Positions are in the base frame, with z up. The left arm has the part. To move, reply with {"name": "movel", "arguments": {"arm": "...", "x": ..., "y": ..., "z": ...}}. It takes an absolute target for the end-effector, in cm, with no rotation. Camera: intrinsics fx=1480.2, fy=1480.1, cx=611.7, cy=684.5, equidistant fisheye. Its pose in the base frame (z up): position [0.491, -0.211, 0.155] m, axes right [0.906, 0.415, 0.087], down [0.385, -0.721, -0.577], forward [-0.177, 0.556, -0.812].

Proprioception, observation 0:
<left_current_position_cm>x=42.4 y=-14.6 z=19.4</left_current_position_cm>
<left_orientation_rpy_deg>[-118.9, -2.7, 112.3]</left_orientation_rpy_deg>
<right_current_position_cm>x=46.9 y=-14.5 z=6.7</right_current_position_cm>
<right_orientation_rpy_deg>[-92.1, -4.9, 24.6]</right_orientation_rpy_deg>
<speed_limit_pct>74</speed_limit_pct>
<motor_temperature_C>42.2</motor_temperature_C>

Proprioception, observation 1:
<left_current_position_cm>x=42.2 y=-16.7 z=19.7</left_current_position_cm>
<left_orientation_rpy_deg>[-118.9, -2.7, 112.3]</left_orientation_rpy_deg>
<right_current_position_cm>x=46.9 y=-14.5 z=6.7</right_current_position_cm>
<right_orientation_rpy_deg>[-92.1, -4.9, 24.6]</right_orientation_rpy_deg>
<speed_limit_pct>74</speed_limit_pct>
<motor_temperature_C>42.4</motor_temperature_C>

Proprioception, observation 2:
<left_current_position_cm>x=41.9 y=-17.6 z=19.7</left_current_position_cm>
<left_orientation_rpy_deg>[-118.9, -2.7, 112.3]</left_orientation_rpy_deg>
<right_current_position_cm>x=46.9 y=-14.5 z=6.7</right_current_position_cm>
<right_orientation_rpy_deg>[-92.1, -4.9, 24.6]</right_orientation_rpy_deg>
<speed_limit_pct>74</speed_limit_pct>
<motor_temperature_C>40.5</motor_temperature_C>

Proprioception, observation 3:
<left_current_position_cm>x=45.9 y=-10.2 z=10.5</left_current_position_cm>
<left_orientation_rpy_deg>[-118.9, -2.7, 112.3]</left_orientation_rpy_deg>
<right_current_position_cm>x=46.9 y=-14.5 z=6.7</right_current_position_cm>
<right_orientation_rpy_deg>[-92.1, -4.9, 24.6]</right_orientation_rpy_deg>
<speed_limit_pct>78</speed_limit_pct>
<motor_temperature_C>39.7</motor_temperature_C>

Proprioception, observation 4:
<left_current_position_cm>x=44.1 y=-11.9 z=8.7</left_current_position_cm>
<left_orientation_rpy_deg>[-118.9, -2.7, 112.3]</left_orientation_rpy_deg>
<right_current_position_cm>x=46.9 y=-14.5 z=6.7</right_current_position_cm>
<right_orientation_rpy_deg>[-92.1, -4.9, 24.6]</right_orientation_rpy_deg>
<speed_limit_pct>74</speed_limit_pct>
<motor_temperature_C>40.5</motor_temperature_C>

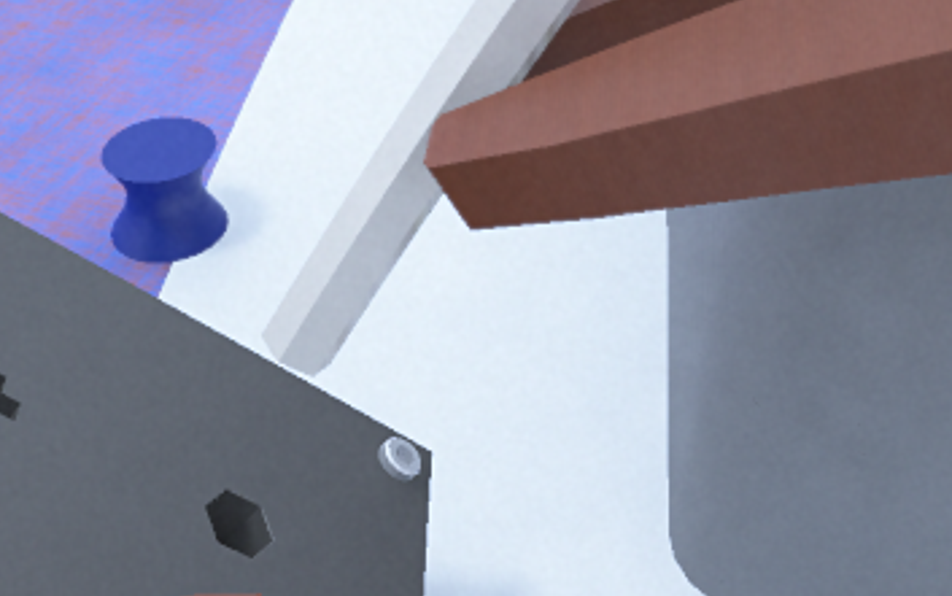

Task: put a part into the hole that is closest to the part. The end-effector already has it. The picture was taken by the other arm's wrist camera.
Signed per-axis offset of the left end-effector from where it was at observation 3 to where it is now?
x=-1.8 y=-1.7 z=-1.8
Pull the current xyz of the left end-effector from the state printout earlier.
x=44.1 y=-11.9 z=8.7
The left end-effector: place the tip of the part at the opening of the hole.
{"name": "movel", "arguments": {"arm": "left", "x": 43.4, "y": -12.3, "z": 6.3}}
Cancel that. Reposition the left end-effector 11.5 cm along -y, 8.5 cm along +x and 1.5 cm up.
{"name": "movel", "arguments": {"arm": "left", "x": 52.6, "y": -23.4, "z": 10.2}}
